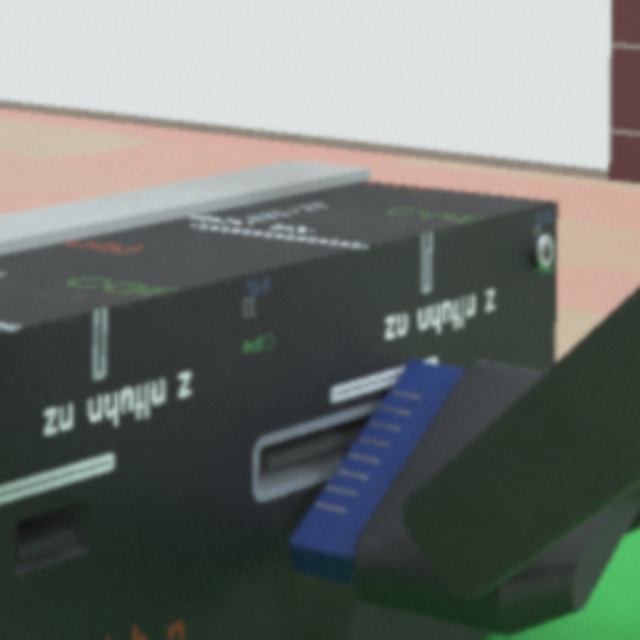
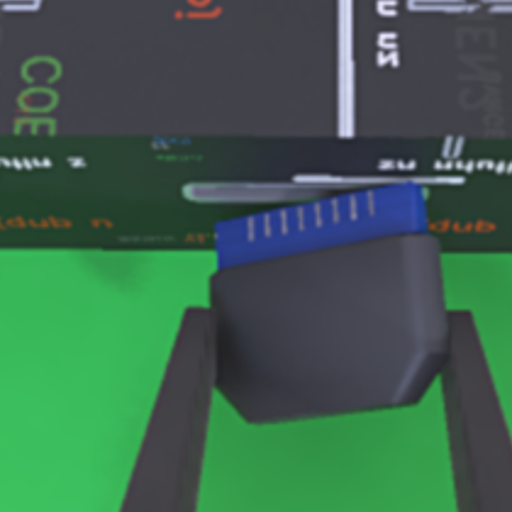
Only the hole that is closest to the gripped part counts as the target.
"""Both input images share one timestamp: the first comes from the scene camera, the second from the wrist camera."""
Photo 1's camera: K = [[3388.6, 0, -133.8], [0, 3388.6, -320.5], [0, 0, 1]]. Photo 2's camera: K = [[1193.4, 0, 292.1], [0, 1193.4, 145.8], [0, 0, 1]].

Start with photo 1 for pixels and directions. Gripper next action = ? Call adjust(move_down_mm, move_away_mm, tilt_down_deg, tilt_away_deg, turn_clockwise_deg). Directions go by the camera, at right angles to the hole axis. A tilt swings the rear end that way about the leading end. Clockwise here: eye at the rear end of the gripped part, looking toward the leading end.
adjust(-1.6, -1.9, -3, -5, 28)
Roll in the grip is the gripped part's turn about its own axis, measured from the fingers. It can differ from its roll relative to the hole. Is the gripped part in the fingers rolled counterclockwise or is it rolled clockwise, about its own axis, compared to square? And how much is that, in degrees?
counterclockwise, 28°
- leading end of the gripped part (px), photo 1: (353, 461)
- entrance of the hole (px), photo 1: (337, 444)
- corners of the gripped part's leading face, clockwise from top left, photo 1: (411, 355), (415, 385), (291, 574), (286, 543)
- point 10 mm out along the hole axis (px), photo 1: (418, 457)
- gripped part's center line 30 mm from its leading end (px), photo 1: (611, 517)
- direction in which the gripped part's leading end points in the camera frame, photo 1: [-0.83, -0.07, 0.55]
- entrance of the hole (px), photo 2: (305, 193)
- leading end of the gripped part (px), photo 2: (315, 205)
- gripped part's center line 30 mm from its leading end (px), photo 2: (330, 408)
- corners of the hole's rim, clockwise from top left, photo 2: (188, 186), (422, 188), (419, 199), (192, 198)
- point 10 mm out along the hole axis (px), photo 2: (304, 257)
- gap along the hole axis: 1 mm
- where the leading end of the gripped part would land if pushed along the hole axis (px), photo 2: (315, 197)
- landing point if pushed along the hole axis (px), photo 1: (344, 460)
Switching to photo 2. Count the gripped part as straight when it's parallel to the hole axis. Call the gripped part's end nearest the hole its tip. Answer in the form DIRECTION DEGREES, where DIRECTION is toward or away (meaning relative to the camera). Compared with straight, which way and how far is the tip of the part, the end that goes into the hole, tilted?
toward 4
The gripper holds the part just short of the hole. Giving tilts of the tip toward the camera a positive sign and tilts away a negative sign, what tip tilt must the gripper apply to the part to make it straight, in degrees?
-4°
